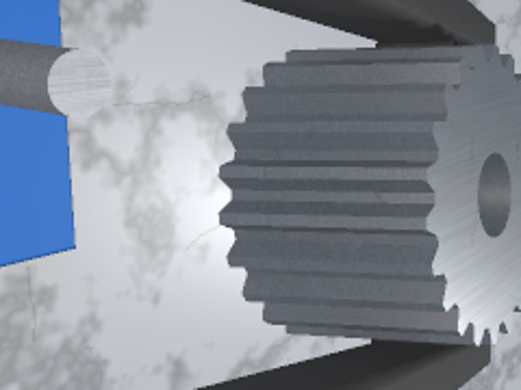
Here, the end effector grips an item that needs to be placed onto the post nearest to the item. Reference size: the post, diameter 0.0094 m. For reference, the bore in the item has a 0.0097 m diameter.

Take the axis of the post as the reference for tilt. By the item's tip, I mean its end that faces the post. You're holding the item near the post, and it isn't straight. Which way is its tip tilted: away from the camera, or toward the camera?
toward
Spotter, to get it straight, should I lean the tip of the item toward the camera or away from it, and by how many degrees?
Away from the camera, 7.4°
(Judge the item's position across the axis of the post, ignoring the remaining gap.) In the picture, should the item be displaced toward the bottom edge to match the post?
No
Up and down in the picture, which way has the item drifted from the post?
Down
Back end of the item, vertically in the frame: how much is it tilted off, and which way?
8.5°, up
